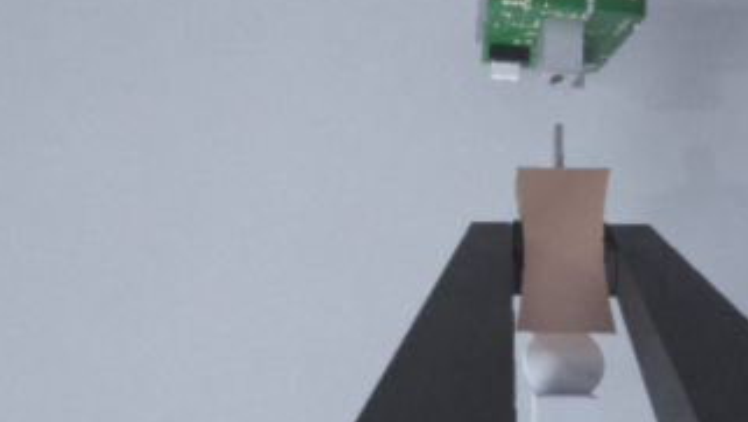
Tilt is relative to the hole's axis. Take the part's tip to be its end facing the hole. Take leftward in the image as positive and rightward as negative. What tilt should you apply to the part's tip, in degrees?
-3°

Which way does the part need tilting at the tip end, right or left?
Right

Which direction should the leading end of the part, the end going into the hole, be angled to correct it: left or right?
right

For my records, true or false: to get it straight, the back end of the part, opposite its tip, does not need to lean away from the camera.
False

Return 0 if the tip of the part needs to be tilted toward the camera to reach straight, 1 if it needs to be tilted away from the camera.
0
